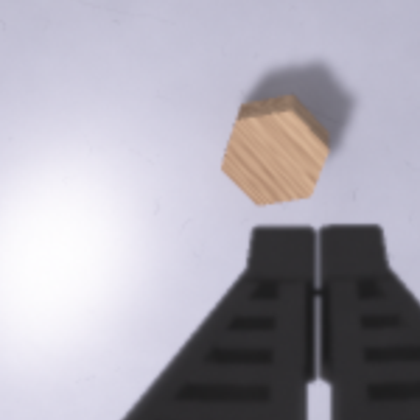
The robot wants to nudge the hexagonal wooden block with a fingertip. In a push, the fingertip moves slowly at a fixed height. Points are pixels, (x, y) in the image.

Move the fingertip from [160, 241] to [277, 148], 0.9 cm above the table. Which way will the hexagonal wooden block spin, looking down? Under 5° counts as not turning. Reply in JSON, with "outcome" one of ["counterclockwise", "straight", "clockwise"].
{"outcome": "straight"}
